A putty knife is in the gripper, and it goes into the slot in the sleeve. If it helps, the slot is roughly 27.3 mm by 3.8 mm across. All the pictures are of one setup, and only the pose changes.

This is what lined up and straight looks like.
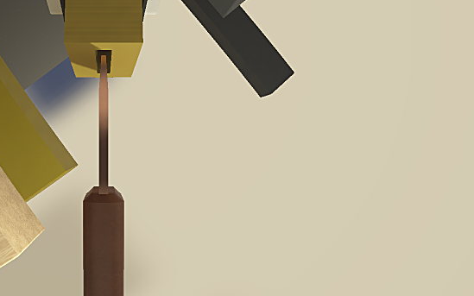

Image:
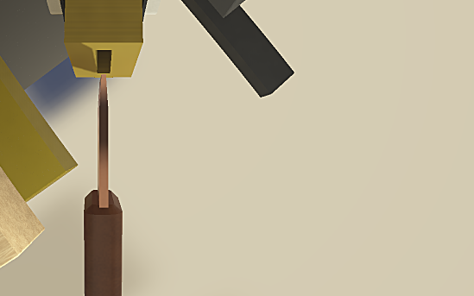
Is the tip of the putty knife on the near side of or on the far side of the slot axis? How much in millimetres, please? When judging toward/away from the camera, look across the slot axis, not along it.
Far side, 3 mm

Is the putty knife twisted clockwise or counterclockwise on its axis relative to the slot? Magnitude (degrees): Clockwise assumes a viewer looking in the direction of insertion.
Clockwise, 2°

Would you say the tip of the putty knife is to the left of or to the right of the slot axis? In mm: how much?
0 mm

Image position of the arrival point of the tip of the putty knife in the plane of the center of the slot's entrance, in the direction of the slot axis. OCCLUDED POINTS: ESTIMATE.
[102, 65]

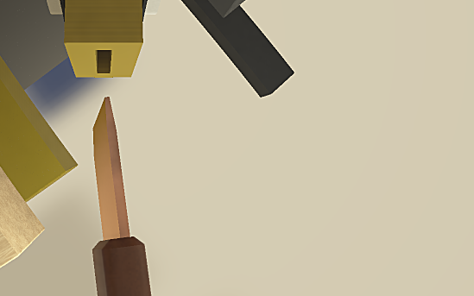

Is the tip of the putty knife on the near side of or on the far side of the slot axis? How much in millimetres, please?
0 mm

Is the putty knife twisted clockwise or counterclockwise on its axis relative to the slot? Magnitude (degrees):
Clockwise, 8°

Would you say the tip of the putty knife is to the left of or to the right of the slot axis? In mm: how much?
Left, 1 mm

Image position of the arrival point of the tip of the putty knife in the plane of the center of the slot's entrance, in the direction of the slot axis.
[100, 63]

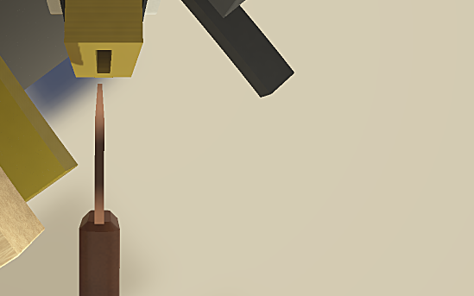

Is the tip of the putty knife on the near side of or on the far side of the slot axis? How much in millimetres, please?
0 mm

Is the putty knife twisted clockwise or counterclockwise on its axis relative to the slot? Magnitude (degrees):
0°

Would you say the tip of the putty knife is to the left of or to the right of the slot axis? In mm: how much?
Left, 1 mm

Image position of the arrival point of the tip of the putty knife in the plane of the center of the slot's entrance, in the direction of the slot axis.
[100, 63]
